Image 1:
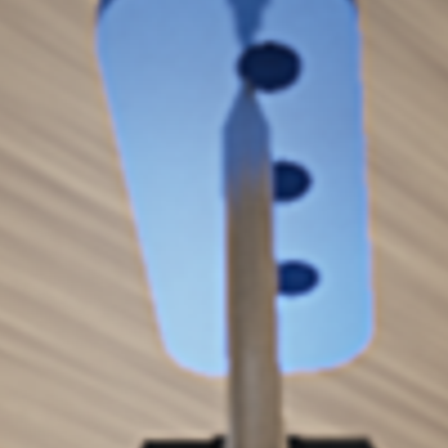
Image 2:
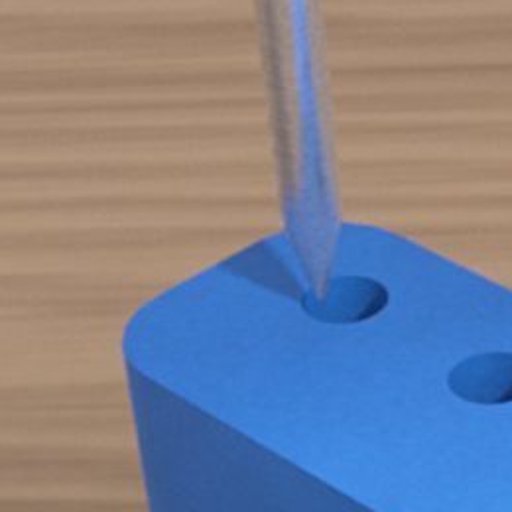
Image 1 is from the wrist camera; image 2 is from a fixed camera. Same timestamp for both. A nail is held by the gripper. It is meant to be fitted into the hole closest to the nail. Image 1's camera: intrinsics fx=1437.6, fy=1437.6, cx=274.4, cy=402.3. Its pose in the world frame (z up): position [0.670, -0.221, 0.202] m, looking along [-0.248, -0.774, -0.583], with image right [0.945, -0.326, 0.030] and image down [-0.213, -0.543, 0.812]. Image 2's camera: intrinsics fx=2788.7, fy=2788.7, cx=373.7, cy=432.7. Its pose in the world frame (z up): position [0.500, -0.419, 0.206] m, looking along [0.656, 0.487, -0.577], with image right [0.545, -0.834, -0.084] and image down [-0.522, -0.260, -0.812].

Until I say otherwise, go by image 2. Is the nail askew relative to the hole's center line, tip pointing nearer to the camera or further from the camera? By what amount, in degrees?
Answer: 0.0°

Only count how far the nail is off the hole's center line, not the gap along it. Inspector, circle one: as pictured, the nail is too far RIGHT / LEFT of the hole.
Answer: Left

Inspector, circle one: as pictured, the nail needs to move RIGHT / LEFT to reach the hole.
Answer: Right

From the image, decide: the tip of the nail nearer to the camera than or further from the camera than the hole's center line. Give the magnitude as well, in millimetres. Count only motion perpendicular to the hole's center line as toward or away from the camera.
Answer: nearer, 1.6 mm

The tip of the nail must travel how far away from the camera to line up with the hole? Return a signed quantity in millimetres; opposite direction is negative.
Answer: 1.6

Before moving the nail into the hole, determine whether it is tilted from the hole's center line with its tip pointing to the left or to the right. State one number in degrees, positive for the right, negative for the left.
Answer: -0.1
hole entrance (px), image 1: [269, 67]
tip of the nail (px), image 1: [245, 80]
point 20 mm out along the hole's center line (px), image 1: [275, 218]
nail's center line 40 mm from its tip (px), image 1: [254, 415]
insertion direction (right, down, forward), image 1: [-0.03, -0.81, 0.58]
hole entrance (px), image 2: [345, 299]
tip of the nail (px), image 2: [320, 296]
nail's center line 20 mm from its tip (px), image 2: [293, 57]
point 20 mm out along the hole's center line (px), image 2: [319, 63]
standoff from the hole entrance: 1.5 mm
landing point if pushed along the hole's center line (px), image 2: [322, 313]
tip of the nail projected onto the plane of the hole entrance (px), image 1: [244, 70]
